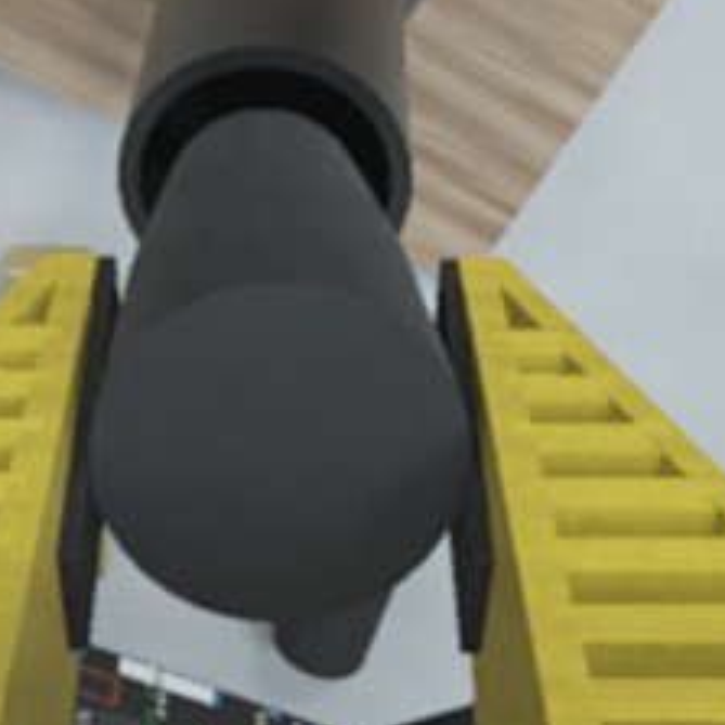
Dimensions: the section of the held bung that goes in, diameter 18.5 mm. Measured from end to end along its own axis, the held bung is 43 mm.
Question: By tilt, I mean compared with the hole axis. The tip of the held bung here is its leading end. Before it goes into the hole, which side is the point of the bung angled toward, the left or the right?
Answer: It's angled toward the left.

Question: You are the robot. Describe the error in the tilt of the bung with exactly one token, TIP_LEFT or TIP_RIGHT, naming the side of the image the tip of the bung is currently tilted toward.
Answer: TIP_LEFT

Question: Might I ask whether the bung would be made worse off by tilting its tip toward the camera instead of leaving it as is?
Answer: No

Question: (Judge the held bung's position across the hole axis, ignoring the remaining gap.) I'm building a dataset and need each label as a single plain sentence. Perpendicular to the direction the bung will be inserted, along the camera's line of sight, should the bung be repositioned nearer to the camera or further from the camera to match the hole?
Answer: It should be repositioned nearer to the camera.
